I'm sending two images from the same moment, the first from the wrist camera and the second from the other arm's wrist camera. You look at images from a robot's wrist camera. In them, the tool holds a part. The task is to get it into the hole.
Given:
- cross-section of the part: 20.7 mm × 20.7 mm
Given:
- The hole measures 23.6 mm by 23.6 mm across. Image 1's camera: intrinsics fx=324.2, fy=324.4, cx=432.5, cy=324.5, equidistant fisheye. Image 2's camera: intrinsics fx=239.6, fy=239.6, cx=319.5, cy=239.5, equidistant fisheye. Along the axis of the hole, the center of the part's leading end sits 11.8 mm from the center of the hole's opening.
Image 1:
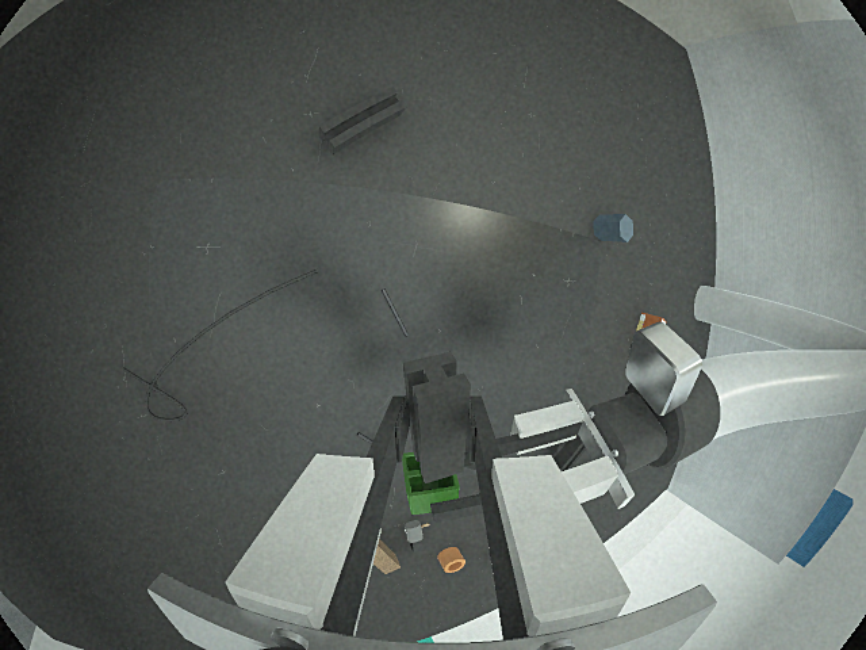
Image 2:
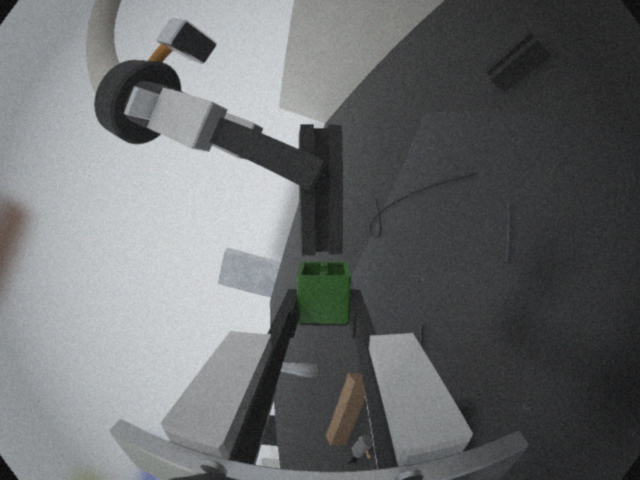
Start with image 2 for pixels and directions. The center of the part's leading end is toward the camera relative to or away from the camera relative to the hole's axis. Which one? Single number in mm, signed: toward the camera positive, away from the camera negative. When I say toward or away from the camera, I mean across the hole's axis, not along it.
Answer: 4.5
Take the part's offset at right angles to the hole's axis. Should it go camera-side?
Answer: No.
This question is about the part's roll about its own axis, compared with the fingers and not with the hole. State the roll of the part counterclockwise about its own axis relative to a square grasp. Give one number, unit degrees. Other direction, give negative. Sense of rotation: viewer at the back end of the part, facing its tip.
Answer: 20
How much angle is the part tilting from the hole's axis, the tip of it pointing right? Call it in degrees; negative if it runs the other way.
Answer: 0
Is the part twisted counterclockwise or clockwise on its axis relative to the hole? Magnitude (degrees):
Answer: Counterclockwise, 9°
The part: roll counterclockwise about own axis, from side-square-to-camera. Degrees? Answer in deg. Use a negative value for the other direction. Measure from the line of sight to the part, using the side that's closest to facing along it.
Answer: 7
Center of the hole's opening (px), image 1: (429, 470)
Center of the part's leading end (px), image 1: (437, 462)
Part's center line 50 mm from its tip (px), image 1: (436, 400)
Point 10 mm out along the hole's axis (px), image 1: (428, 461)
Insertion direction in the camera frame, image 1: [0.03, 0.82, 0.57]
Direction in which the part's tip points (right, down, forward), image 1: [0.02, 0.82, 0.57]
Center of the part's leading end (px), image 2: (320, 250)
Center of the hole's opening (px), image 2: (324, 268)
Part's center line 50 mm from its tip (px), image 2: (319, 157)
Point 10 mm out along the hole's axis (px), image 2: (324, 251)
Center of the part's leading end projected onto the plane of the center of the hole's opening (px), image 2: (320, 270)
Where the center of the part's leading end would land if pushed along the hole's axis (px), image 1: (438, 472)
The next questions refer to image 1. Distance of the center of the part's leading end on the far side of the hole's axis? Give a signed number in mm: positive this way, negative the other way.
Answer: -1.6
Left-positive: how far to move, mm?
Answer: 4.7 mm
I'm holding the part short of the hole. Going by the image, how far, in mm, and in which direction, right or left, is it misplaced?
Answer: 4.7 mm, right
